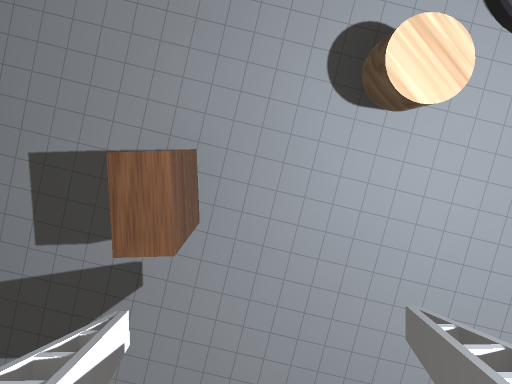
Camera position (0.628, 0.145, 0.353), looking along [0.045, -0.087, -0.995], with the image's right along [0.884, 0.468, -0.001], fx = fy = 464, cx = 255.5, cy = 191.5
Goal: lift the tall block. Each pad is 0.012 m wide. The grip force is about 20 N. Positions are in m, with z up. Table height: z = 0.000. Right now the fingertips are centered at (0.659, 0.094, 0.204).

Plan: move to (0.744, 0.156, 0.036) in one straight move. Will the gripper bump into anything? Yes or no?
No
